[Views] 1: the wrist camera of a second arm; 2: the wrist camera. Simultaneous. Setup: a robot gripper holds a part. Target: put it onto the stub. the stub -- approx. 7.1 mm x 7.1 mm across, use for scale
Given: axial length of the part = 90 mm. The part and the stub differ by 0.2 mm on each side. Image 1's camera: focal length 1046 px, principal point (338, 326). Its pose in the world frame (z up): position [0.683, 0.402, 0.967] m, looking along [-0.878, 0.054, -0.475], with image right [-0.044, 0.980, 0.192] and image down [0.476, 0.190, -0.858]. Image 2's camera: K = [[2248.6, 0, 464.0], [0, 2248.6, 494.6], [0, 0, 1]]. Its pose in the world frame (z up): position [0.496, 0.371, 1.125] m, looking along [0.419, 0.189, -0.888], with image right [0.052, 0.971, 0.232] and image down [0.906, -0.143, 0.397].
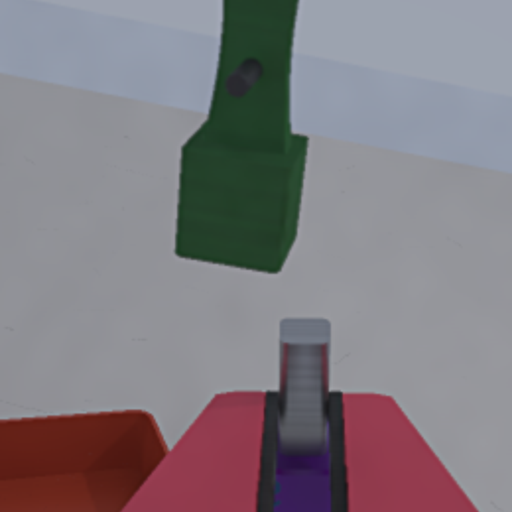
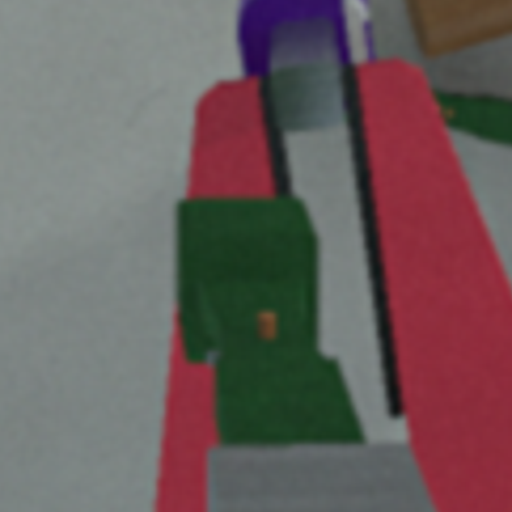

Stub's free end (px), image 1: (305, 330)
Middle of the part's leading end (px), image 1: (237, 246)
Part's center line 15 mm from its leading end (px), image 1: (248, 127)
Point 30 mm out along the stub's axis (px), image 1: (308, 122)
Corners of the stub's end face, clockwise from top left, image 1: (280, 317), (330, 318), (330, 343), (278, 342)
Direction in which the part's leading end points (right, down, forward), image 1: [-0.13, 0.88, 0.46]
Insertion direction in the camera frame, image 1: [-0.03, 0.87, 0.49]
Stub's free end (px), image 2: (307, 97)
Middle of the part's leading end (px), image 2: (240, 259)
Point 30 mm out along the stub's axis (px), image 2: (310, 185)
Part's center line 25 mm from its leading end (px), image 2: (262, 339)
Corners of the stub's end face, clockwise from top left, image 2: (268, 68), (336, 59), (345, 125), (278, 134)
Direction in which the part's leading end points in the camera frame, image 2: [-0.17, -0.38, 0.91]
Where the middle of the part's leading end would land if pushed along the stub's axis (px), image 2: (243, 203)
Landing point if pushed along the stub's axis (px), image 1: (240, 369)
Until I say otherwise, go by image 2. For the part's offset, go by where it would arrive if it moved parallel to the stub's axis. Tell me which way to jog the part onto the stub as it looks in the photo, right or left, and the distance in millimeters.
Right, 7 millimeters
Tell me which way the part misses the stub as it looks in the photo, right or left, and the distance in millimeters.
Left, 7 millimeters
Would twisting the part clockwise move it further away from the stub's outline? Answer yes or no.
Yes
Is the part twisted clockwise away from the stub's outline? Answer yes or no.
Yes
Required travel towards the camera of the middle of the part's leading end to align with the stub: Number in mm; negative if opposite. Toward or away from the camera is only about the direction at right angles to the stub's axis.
12
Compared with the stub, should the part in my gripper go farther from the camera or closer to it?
It should go closer to the camera.
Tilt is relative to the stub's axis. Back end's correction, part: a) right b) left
b
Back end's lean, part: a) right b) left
a
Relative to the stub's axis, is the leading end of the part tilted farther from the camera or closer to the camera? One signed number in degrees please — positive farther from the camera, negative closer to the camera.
3
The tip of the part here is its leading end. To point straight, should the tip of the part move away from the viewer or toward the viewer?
toward
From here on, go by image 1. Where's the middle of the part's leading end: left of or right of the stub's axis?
Left
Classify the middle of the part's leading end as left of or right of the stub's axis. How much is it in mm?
9 mm left
